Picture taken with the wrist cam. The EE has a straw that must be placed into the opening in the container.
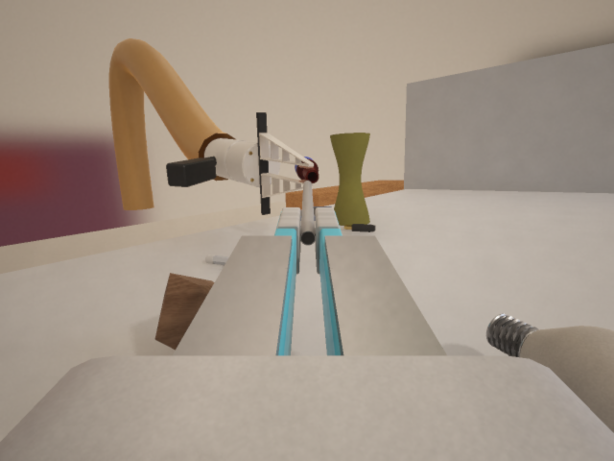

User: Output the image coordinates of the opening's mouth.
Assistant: (312, 176)

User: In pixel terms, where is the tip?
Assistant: (307, 184)

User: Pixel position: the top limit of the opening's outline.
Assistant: (312, 171)

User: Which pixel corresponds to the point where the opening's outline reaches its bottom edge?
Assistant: (312, 181)

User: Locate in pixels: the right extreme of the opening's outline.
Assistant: (317, 176)

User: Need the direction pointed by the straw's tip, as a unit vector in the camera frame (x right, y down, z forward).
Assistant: [0.00, -0.33, 0.95]

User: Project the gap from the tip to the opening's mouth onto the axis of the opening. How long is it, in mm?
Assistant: Can't tell exactly when looking along the axis: about 4 to 38 mm. A look from the side would help.

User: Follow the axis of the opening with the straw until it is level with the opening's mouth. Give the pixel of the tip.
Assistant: (305, 180)

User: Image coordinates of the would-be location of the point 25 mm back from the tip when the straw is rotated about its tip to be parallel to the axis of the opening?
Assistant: (310, 190)

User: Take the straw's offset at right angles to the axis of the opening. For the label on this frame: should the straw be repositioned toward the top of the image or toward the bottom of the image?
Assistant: Top

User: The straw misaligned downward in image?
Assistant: Yes

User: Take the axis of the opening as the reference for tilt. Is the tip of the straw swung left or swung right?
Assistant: It's swung right.
